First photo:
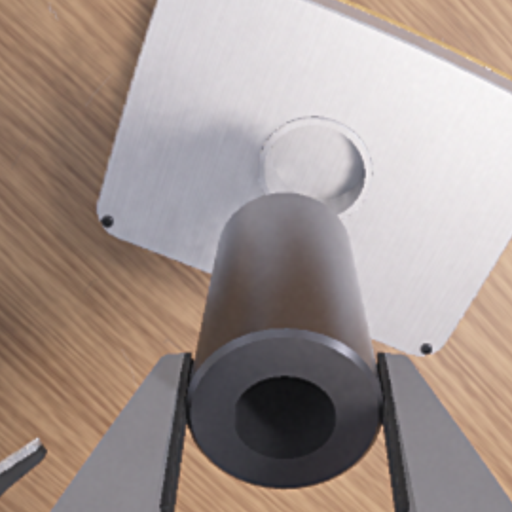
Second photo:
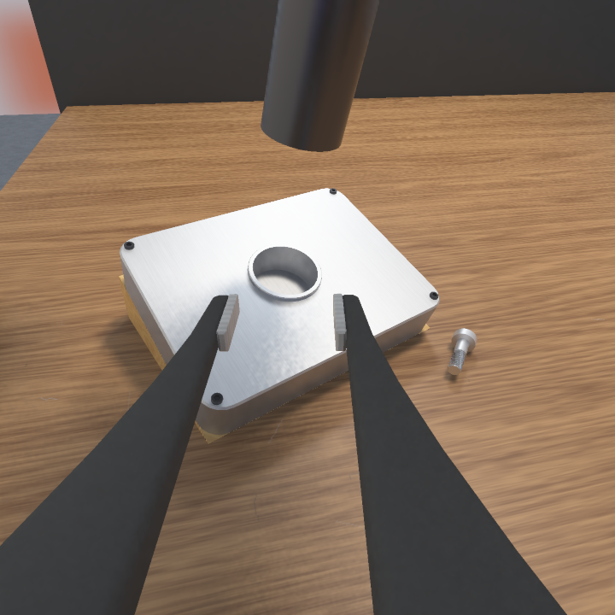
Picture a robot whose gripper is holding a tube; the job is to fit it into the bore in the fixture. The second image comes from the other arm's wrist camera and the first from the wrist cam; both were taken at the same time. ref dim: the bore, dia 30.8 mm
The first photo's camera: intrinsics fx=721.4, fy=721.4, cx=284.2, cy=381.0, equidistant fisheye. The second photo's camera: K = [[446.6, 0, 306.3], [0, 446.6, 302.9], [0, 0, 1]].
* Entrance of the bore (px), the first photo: [314, 173]
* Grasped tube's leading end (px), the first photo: [284, 256]
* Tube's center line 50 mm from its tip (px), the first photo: [284, 383]
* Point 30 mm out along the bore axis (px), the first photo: [304, 212]
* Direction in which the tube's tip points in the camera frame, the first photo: [0.00, -0.55, 0.83]
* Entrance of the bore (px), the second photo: [285, 269]
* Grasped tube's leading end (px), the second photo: [301, 132]
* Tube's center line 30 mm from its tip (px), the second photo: [320, 38]
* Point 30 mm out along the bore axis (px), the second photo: [296, 220]
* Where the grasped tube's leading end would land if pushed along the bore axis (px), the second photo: [275, 263]
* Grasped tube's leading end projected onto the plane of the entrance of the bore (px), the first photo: [313, 155]
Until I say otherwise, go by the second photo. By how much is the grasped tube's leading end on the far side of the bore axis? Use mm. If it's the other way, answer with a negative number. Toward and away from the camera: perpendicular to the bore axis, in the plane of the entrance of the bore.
2
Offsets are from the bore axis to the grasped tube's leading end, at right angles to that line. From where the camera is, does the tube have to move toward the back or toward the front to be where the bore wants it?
front
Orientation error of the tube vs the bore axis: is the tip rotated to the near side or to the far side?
Near side
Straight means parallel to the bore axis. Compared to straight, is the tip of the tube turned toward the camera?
Yes
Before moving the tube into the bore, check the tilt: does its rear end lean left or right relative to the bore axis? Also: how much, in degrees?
0°
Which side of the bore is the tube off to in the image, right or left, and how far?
Left, 5 mm
